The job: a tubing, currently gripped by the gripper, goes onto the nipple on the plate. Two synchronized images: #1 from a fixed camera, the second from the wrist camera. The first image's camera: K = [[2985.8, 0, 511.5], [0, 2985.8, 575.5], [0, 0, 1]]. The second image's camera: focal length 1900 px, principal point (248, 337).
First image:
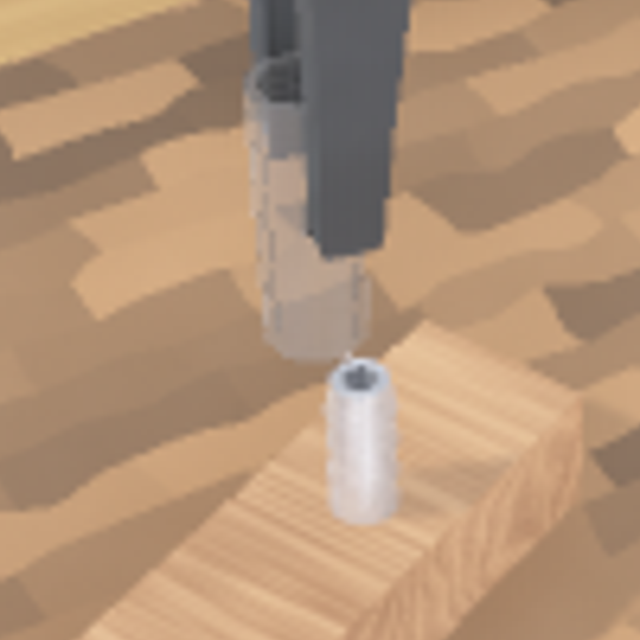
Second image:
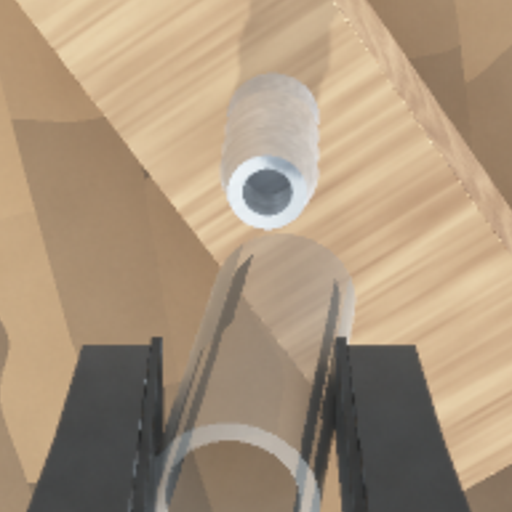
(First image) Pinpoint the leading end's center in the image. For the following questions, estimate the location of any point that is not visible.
(317, 332)
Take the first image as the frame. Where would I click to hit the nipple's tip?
(360, 378)
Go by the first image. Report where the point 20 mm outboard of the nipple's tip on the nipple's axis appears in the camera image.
(354, 241)
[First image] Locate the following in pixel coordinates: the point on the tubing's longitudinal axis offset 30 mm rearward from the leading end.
(299, 97)
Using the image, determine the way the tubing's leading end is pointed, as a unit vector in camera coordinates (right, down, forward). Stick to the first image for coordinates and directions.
[0.02, 0.75, 0.66]
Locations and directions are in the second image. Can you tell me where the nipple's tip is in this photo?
(267, 192)
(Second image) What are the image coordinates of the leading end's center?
(284, 297)
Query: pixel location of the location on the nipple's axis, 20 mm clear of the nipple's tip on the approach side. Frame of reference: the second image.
(260, 291)
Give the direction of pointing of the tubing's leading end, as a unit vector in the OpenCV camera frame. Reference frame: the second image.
[0.12, -0.43, 0.89]
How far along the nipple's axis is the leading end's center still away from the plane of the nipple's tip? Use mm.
9.9 mm
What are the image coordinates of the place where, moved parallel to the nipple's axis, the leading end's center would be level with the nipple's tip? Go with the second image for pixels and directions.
(286, 249)
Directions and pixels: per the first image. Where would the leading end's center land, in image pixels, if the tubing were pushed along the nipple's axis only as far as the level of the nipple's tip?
(320, 398)
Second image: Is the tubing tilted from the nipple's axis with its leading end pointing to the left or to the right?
right
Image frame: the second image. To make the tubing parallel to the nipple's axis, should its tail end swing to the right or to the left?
right
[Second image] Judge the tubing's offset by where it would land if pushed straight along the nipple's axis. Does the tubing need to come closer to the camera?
Yes.
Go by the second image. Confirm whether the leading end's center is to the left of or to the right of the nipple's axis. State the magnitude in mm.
right, 1.9 mm
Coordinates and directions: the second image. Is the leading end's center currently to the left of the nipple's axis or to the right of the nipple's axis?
right
